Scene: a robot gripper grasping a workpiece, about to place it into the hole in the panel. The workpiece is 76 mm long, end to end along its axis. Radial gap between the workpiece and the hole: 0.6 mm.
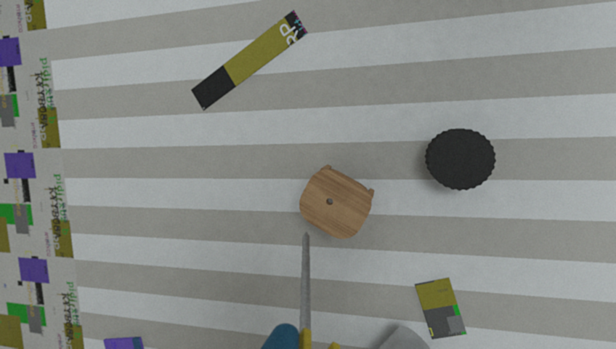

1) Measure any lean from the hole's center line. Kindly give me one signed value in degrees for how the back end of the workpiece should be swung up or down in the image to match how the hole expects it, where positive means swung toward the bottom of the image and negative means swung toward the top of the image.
-8°

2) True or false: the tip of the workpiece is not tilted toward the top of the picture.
False

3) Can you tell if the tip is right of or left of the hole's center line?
left

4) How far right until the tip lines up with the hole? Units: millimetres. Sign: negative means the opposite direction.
0.9

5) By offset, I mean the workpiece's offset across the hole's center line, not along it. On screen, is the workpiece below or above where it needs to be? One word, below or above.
below

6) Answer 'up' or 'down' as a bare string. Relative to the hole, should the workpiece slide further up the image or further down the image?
up

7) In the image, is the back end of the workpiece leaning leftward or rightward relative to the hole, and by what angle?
Rightward, 14°

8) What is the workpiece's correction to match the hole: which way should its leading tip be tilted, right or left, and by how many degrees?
Right, 14 degrees
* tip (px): (306, 232)
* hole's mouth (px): (329, 201)
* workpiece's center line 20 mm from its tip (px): (305, 259)
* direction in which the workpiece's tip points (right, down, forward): [-0.01, -0.25, 0.97]
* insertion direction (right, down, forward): [0.23, -0.11, 0.97]
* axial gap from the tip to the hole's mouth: 48.0 mm
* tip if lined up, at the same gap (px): (308, 228)
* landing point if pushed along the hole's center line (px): (328, 204)
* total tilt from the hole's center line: 16°
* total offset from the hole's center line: 1.7 mm
